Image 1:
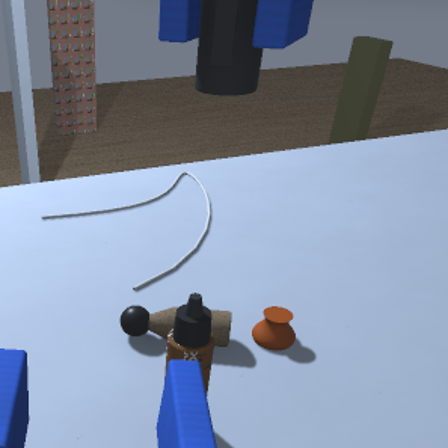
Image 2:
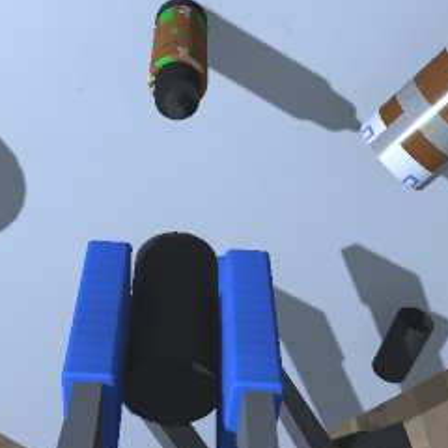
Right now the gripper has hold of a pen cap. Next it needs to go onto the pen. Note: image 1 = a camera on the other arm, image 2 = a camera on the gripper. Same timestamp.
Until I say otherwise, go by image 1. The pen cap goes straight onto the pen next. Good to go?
Not yet. Shift the pen cap 2.0 mm left. Then push it straight on.
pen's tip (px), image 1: x=195, y=296
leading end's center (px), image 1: x=225, y=88
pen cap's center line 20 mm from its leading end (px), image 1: x=235, y=3
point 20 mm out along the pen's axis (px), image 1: x=201, y=245
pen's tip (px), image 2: x=176, y=112
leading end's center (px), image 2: x=176, y=263
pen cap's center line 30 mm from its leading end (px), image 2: x=171, y=373
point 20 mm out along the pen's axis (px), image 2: x=174, y=148
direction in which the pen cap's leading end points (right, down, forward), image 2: [0.01, -0.63, 0.78]
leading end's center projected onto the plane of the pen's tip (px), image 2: x=183, y=109
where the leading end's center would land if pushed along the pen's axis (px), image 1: x=201, y=295
